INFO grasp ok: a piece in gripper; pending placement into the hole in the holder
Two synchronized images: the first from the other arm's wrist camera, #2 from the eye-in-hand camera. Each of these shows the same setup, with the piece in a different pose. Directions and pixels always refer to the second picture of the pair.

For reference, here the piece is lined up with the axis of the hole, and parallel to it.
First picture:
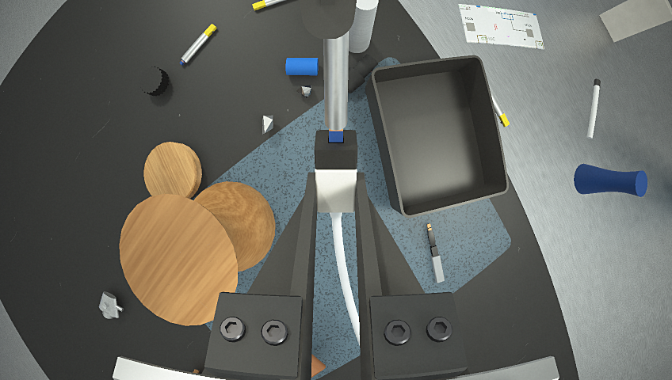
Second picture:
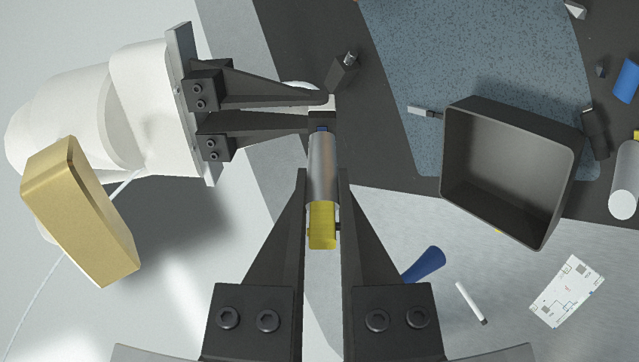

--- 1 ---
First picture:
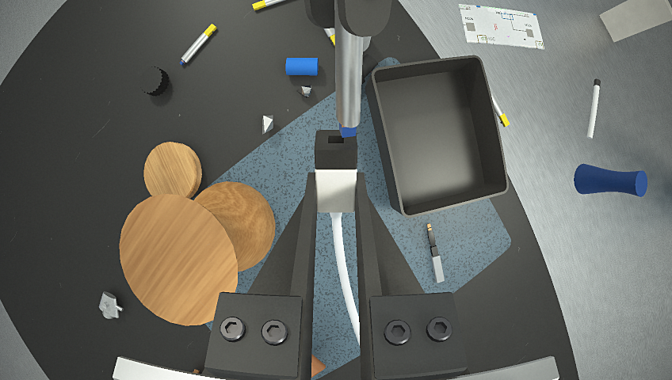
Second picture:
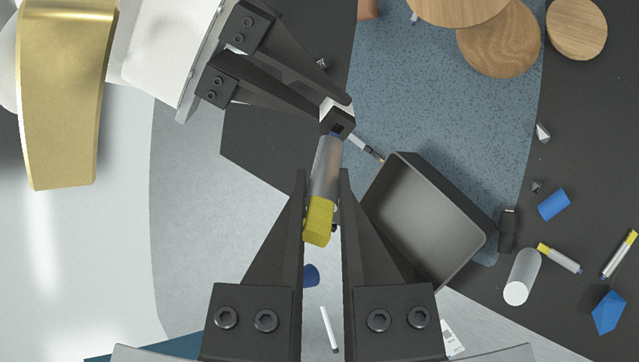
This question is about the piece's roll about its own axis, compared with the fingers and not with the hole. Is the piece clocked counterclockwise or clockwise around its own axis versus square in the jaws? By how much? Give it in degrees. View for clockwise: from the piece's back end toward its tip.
clockwise, 22°
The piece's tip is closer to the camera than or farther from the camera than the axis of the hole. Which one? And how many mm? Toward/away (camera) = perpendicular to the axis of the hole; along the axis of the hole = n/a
farther, 2.4 mm

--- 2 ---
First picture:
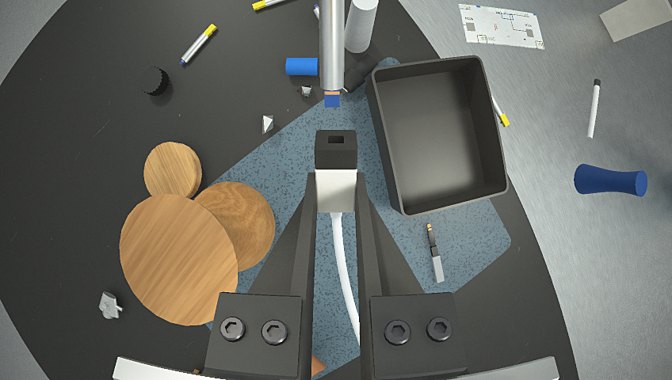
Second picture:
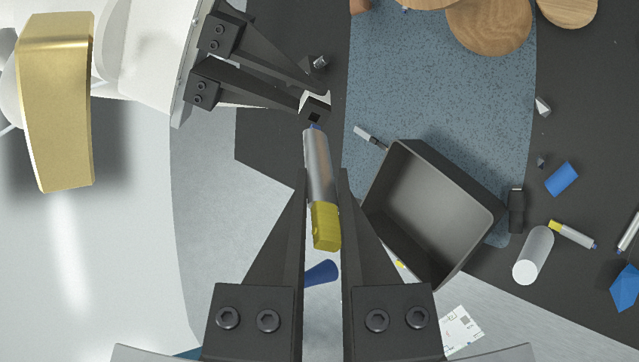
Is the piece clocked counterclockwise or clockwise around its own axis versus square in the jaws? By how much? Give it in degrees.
clockwise, 27°
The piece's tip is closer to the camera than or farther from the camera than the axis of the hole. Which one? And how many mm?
closer, 1.1 mm
